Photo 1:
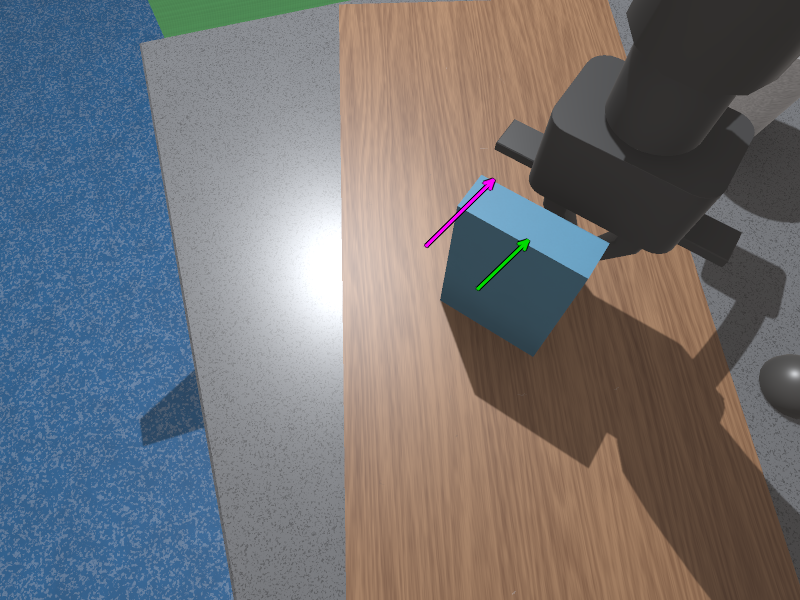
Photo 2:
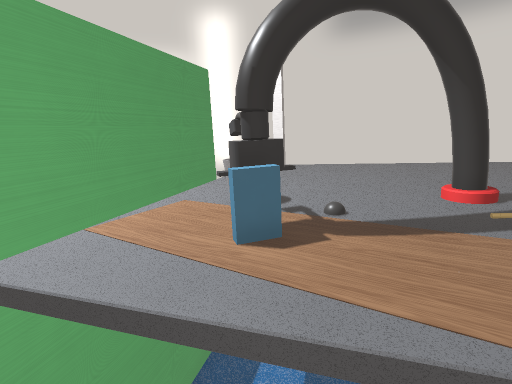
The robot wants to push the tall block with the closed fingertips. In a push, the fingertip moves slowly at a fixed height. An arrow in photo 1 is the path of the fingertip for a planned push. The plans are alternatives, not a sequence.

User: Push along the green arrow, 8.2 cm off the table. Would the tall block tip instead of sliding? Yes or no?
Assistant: Yes

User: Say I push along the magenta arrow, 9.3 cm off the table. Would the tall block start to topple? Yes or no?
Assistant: Yes
